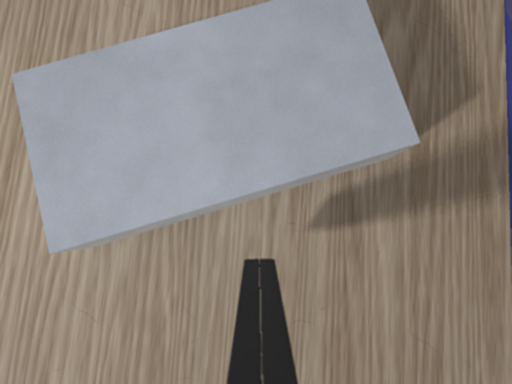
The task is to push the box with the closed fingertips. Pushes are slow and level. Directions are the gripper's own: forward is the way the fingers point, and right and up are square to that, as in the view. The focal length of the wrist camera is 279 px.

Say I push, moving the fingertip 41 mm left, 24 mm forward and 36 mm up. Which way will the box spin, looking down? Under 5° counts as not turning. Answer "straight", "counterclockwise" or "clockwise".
clockwise
